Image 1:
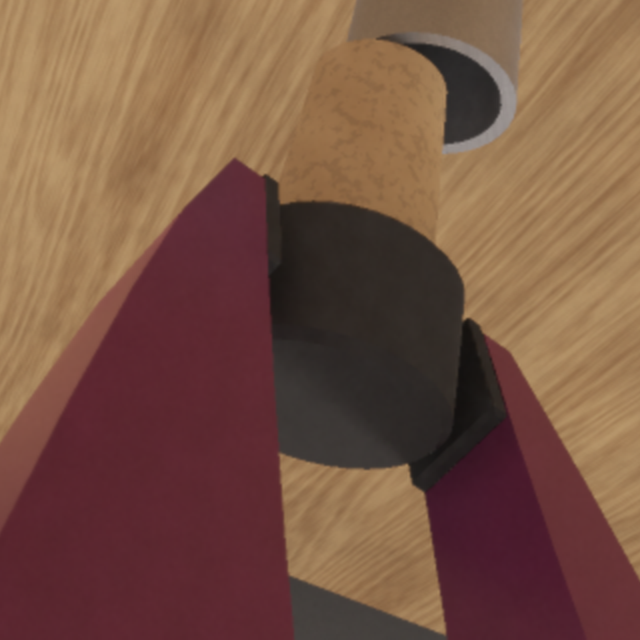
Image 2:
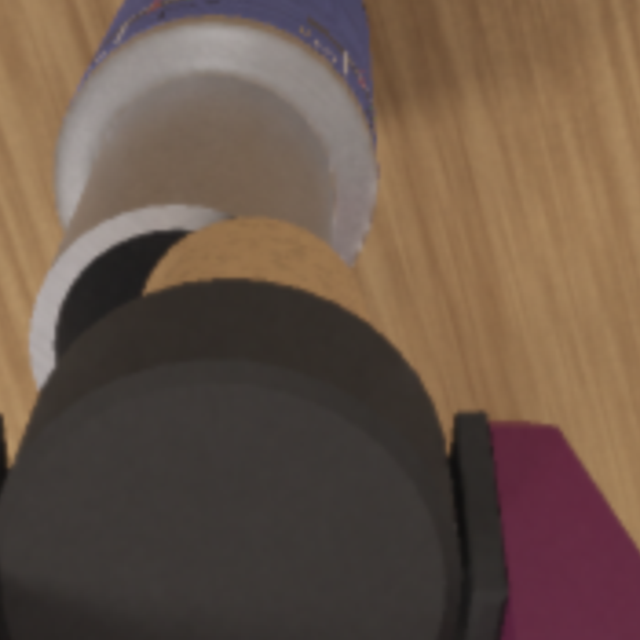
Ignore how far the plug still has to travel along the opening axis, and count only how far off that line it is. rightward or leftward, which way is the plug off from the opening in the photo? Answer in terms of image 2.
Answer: rightward
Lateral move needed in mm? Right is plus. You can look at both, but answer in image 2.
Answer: -5 mm
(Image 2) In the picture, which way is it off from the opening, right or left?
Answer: right
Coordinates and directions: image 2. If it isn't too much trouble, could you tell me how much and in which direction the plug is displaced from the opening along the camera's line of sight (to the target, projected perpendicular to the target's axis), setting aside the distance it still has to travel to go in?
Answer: 3 mm toward the camera
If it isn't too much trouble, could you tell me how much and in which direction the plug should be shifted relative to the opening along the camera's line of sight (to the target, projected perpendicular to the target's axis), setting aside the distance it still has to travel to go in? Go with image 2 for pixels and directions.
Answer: 3 mm away from the camera
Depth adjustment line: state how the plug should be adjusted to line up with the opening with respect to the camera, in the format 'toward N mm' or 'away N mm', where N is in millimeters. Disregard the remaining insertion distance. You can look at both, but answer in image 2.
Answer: away 3 mm
